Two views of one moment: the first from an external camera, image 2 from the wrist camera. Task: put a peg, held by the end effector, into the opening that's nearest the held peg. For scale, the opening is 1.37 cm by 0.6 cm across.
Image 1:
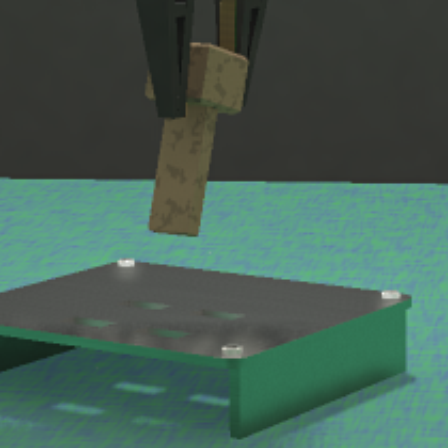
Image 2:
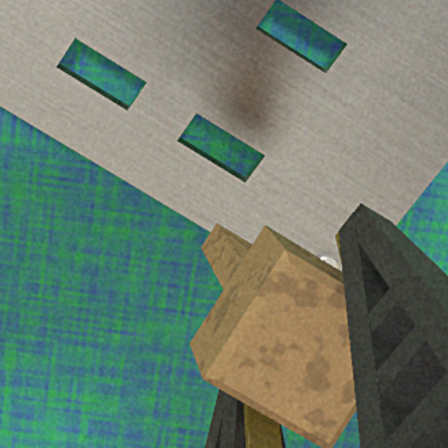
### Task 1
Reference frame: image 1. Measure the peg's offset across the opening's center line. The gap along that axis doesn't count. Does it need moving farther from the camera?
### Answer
Yes.
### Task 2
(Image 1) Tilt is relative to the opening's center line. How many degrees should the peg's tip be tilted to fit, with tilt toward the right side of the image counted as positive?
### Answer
10°
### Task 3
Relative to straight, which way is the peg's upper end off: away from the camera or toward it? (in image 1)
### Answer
Its upper end is off away from the camera.
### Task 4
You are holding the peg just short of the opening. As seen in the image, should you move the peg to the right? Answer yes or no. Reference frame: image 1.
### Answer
No
